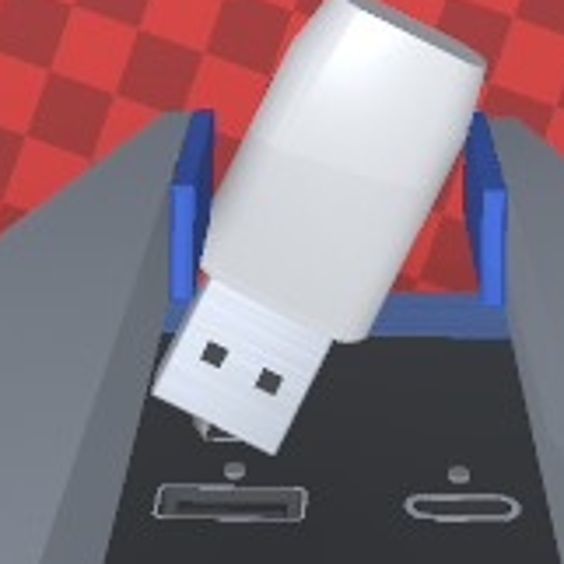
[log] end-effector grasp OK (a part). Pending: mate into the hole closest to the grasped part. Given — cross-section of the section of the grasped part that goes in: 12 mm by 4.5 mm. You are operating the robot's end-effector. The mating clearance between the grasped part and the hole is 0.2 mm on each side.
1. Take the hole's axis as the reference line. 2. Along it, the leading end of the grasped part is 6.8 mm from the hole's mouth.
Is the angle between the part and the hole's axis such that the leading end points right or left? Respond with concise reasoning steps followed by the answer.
Leading end at (214, 414)
30 mm back along its center line: (368, 110)
If it were straight, that would be at (219, 72)
The difference has a component of 149.1 px right
At about 11.42 px/mm, that's 149.1 / 11.42 = 13.1 mm
Its tail end leans asin(13.1 / 30) = 26° that way, so its leading end points left
Answer: Left

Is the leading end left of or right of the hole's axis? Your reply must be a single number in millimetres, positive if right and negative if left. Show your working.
Leading end at (214, 414), hole at (230, 502)
Gap along the axis ≈ 6.8 mm
Pushed straight in, it lands at (213, 491)
Its miss has a component of 17.6 px left
Scale that way ≈ 11.51 px/mm
Offset = 17.6 / 11.51 = 1.5 mm
Answer: -1.5

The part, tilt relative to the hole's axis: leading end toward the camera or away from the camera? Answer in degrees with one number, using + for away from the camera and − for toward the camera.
+2

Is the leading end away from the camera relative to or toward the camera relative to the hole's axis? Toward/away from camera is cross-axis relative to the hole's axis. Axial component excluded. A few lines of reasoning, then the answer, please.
Leading end at (214, 414), hole at (230, 502)
Gap along the axis ≈ 6.8 mm
Pushed straight in, it lands at (213, 491)
Its miss has a component of 11.5 px away from the camera
Scale that way ≈ 5.91 px/mm
Offset = 11.5 / 5.91 = 1.9 mm
Answer: Away
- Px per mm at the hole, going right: 11.6
